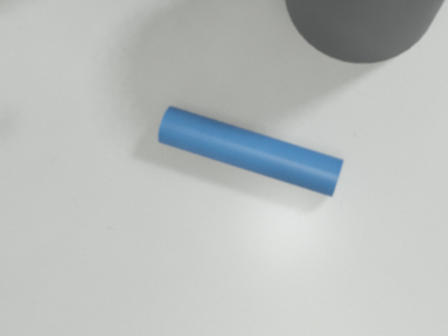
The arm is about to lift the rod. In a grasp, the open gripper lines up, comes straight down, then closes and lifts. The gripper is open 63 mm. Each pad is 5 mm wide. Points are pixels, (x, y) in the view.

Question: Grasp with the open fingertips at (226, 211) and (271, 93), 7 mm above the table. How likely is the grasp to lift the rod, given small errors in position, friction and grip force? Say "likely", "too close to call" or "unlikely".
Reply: likely
